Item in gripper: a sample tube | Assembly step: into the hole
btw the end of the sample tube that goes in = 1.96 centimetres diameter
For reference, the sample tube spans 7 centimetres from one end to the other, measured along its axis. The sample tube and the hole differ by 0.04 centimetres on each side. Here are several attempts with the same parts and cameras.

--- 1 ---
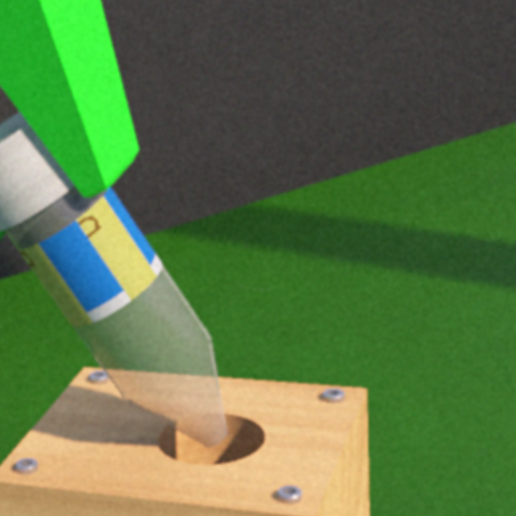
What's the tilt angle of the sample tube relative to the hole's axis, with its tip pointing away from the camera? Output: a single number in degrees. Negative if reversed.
-2

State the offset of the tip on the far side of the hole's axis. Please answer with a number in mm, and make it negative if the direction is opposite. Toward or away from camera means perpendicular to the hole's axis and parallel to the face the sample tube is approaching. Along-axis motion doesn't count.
-2.9

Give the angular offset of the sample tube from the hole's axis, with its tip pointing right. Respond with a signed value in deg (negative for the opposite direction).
+28
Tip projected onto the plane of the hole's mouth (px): (216, 445)
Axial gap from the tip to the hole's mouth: 1.3 mm

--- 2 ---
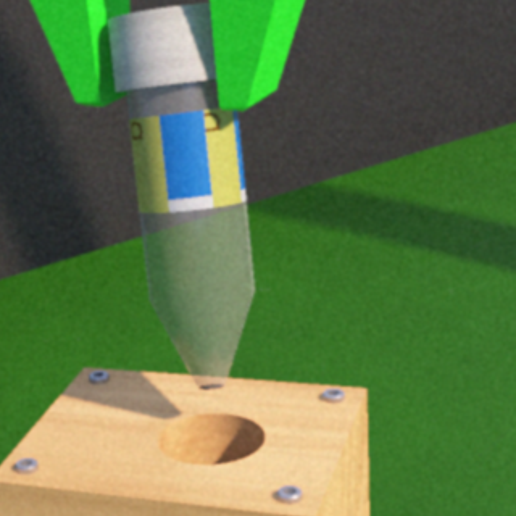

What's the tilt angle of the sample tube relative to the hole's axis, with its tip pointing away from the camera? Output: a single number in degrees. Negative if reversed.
-14

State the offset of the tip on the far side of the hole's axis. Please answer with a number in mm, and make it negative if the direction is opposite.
+2.7

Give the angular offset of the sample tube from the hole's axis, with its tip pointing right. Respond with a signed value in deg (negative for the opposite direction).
+2
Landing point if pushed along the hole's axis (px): (214, 431)
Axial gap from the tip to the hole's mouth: 9.4 mm

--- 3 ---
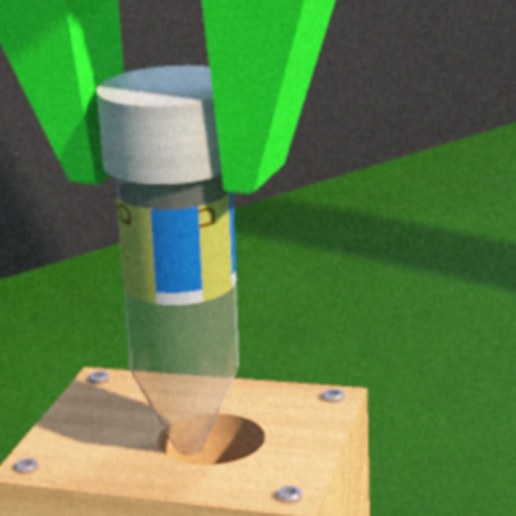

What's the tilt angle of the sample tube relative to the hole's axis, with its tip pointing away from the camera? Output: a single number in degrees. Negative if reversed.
+3

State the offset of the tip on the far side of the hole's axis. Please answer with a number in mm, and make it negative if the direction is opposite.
-4.0

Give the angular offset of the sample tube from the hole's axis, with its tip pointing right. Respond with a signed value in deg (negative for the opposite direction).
-1
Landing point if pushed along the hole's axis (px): (188, 449)
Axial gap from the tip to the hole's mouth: 0.3 mm

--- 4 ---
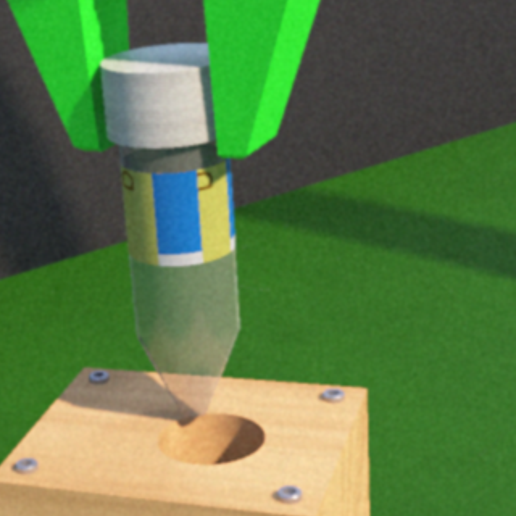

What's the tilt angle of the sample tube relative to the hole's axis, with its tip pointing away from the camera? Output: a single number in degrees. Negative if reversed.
0

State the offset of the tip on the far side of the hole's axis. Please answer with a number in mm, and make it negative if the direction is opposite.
+8.3

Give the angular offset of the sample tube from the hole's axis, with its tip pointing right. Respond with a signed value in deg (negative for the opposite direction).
0
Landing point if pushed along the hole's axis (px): (194, 419)
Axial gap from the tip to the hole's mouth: 1.5 mm

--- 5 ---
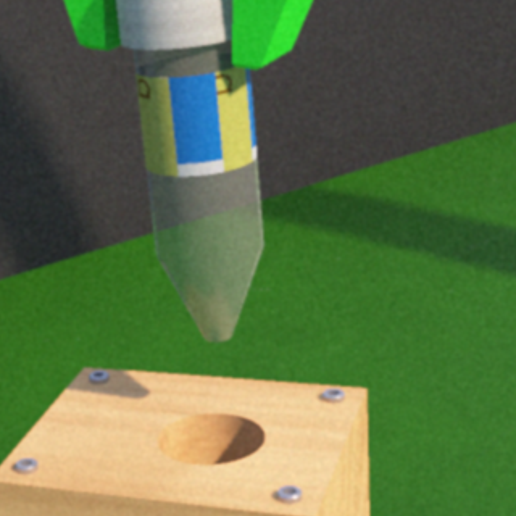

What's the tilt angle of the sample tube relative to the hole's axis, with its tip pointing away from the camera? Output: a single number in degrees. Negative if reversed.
-1

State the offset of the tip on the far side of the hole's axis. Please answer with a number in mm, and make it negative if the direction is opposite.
+5.4

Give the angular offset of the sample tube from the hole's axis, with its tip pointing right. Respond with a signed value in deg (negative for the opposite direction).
+2
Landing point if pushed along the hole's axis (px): (223, 424)
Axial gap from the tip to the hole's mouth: 18.3 mm

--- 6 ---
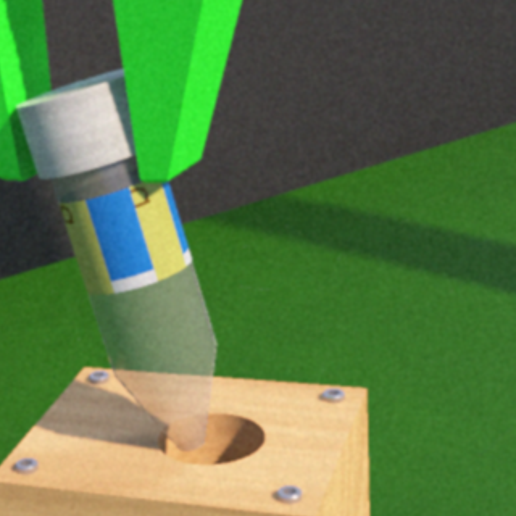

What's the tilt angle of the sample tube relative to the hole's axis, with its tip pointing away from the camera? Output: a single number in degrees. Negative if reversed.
-7

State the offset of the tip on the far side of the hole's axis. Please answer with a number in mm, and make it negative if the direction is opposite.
-3.9

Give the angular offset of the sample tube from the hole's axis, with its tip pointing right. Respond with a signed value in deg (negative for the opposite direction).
+12
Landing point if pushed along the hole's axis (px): (192, 449)
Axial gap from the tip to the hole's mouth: 0.7 mm

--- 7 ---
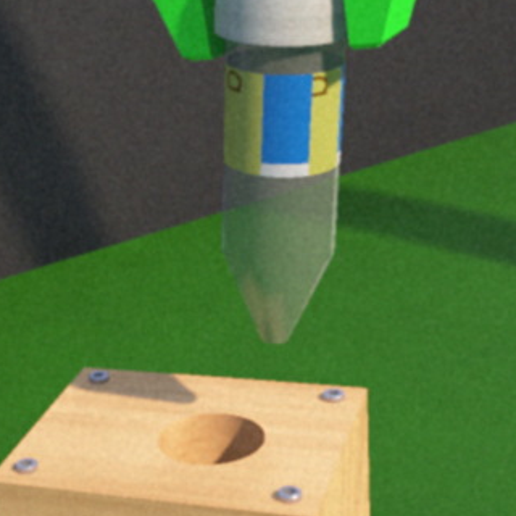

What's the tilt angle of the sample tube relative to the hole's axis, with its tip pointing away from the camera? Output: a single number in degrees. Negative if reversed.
+2

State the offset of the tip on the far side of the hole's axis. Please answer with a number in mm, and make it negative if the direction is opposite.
+1.5

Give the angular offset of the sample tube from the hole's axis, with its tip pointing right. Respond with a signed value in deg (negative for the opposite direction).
-4
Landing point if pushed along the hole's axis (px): (278, 431)
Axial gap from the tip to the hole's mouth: 19.3 mm

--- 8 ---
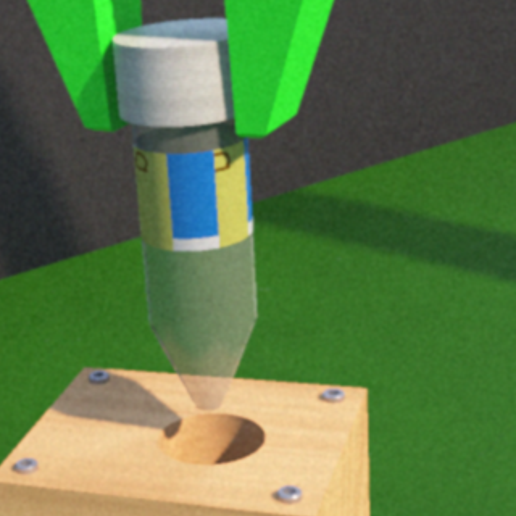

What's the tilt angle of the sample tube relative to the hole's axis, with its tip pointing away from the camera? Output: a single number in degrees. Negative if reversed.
0

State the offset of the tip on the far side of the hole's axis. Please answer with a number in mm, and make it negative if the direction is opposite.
0.0

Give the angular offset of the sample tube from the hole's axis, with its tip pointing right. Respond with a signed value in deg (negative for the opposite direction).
0
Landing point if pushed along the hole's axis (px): (211, 438)
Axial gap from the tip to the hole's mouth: 7.1 mm
